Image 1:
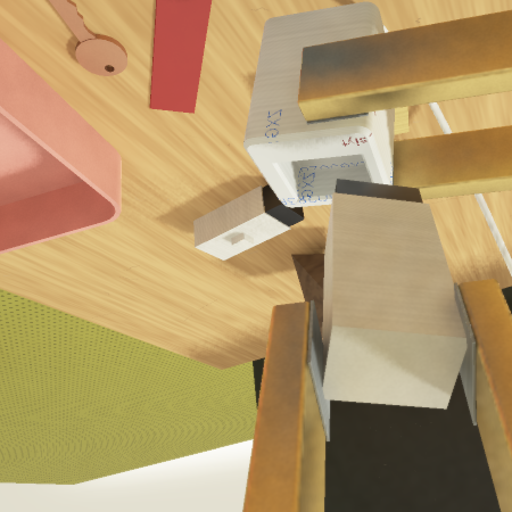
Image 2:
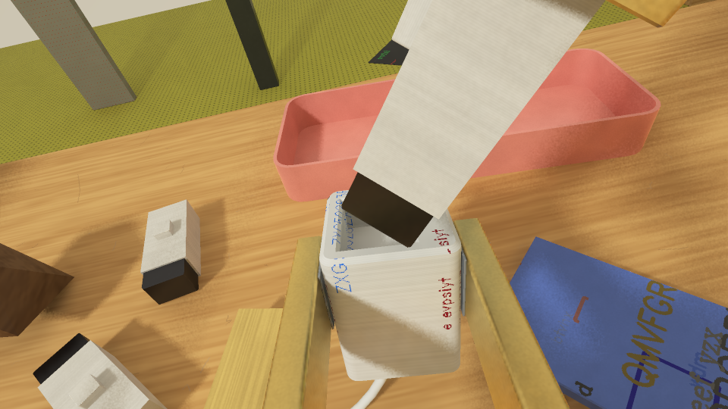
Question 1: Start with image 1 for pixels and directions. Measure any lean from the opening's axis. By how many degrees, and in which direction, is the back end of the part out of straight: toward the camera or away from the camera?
31°, toward the camera

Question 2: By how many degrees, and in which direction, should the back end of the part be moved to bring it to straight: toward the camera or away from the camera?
31°, away from the camera

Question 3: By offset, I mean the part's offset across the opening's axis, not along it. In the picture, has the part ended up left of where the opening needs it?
No

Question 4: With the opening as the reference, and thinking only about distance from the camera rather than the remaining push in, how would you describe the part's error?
Closer to the camera than the target

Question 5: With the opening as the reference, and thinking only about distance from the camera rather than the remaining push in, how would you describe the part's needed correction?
Further from the camera

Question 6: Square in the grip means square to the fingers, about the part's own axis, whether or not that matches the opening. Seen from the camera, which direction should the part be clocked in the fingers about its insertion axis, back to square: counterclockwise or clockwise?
counterclockwise

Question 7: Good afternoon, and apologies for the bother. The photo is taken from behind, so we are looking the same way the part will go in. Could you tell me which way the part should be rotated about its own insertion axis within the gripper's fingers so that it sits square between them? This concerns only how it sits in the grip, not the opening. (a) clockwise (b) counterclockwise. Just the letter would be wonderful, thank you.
b

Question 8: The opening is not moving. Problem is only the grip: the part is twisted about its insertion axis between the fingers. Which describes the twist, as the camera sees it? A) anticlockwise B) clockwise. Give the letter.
B

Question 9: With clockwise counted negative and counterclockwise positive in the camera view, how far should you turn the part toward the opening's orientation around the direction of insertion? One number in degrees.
+22°

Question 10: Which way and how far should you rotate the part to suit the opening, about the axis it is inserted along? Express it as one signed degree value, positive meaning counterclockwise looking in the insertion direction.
+22°

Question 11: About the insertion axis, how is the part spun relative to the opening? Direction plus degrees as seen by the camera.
CW 22°

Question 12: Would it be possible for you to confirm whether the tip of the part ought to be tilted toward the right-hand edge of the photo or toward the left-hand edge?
It ought to be tilted toward the right-hand edge.
